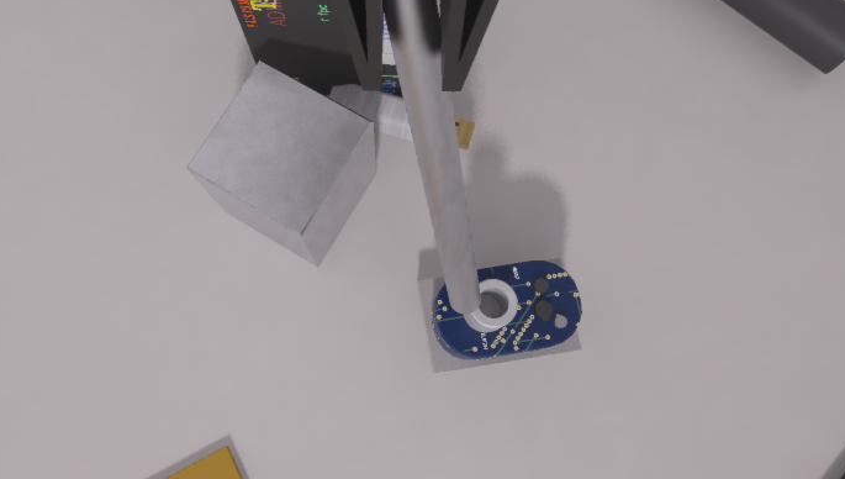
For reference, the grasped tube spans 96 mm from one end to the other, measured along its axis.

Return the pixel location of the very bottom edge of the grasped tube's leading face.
(465, 314)
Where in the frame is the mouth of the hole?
(493, 302)
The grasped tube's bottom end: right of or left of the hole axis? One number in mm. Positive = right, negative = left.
-8
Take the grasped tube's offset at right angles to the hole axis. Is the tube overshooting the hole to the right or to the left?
left
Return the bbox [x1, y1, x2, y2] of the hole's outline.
[478, 287, 508, 318]
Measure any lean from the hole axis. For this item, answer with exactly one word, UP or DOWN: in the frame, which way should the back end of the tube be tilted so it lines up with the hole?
DOWN
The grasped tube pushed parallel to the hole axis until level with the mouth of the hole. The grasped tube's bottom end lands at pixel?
(462, 303)
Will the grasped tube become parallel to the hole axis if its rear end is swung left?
No
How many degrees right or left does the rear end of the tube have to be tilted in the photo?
10° right.
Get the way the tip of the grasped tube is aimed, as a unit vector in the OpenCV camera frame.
[0.21, 0.55, 0.81]
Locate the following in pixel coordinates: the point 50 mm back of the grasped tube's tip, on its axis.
(442, 179)
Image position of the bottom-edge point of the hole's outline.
(494, 318)
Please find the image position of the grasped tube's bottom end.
(465, 299)
